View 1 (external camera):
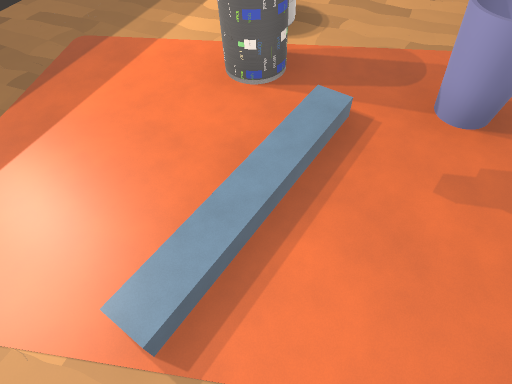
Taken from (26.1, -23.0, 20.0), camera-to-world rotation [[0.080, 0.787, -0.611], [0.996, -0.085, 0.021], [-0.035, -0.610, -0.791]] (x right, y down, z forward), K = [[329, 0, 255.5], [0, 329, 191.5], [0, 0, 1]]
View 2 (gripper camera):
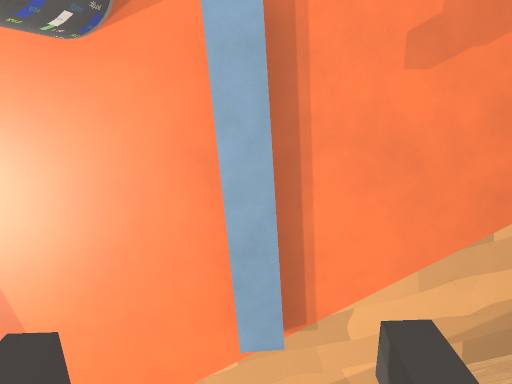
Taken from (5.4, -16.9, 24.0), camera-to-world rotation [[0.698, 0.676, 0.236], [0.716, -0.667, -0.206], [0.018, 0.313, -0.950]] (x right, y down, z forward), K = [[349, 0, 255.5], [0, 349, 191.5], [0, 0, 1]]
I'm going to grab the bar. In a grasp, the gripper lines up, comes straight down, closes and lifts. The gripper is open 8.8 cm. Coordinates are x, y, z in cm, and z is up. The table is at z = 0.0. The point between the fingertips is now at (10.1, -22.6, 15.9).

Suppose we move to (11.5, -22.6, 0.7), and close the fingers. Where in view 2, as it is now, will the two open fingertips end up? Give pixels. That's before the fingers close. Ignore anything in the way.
(189, 203) and (313, 199)

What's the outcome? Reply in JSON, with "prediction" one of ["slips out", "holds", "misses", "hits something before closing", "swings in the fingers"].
{"prediction": "holds"}

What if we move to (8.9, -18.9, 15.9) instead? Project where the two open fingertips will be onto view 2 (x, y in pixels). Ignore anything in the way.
(116, 245) and (459, 234)

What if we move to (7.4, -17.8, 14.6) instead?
(115, 162) and (436, 153)

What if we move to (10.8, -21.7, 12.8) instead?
(140, 287) and (376, 279)
